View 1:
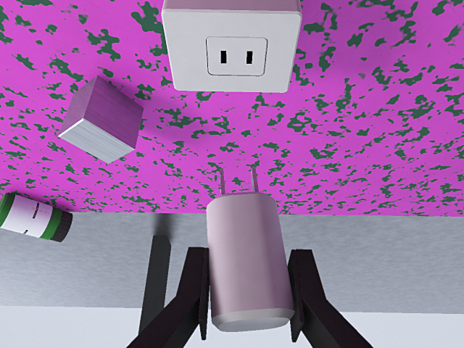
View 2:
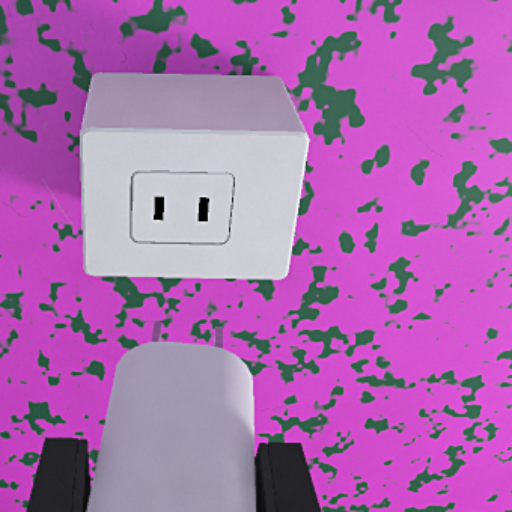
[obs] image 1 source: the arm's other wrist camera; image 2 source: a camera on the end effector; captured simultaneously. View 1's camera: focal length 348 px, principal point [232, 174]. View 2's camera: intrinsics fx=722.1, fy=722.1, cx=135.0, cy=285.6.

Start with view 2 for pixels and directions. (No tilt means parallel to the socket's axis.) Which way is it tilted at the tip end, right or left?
right
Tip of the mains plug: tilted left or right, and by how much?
Right by 6°
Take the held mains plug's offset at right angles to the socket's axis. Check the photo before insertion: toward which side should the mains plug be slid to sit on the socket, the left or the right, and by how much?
The right, 0.7 mm
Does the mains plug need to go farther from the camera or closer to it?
Farther from the camera, by 4.7 mm.
